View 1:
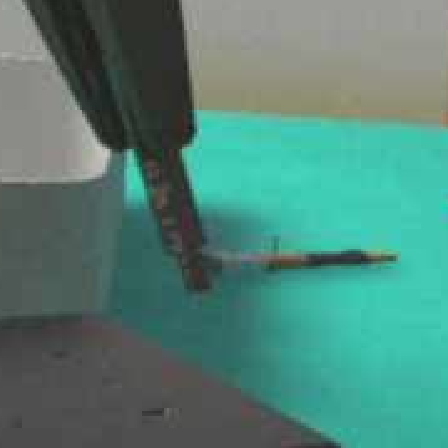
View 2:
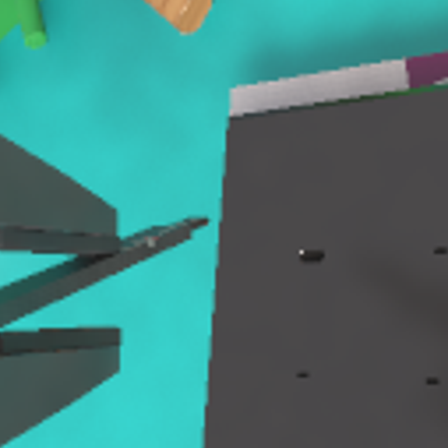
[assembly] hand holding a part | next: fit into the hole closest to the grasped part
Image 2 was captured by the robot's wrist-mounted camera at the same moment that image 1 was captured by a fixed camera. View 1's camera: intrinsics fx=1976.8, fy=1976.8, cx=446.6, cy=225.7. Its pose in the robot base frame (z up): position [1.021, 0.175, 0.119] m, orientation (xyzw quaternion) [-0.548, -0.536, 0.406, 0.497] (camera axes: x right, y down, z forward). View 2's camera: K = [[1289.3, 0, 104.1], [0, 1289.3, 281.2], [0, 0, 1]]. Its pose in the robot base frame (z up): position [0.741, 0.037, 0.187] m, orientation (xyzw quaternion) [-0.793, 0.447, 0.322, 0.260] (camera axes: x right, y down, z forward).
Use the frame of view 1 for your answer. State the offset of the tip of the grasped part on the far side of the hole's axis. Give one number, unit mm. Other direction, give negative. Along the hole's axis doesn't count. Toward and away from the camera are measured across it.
0.2
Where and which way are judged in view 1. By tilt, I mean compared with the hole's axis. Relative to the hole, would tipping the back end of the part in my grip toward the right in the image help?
Yes
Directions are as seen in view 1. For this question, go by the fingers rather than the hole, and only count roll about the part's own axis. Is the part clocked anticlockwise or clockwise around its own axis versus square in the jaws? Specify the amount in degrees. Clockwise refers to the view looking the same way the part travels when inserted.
Hard to tell from this view: probably between 20 deg clockwise and 11 deg anticlockwise. A closer look or another angle would help.
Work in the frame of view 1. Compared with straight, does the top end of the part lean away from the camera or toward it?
away
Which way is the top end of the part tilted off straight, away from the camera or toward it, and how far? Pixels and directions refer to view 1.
Away from the camera, 15 degrees
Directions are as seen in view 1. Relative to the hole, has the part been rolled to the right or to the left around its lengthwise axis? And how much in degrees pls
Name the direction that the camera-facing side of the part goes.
Can't tell exactly from this view: somewhere between 23 deg left and 8 deg right. A closer look or another angle would help.
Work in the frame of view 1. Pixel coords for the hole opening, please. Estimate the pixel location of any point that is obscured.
x=155, y=412
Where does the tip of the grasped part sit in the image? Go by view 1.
x=200, y=292
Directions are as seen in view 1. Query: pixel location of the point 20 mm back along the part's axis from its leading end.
x=164, y=176
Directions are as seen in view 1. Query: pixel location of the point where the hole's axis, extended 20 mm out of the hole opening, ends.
x=162, y=294
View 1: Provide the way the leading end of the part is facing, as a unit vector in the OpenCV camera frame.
[0.29, 0.95, -0.04]
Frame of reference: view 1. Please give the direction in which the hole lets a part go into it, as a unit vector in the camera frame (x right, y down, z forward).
[-0.09, 0.98, 0.17]
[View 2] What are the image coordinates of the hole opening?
x=311, y=255
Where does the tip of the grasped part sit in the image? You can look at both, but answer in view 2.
x=197, y=221
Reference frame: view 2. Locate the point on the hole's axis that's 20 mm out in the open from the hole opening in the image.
x=225, y=237
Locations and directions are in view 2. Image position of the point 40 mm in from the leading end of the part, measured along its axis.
x=36, y=290
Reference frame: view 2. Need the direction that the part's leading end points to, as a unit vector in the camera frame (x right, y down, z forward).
[0.57, -0.26, 0.78]
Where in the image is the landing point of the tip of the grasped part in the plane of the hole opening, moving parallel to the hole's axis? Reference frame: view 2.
x=286, y=241
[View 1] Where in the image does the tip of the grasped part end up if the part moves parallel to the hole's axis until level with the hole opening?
x=191, y=413
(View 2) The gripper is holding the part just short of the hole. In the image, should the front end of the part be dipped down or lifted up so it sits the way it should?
down
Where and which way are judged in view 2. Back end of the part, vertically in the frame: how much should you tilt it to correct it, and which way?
19°, up
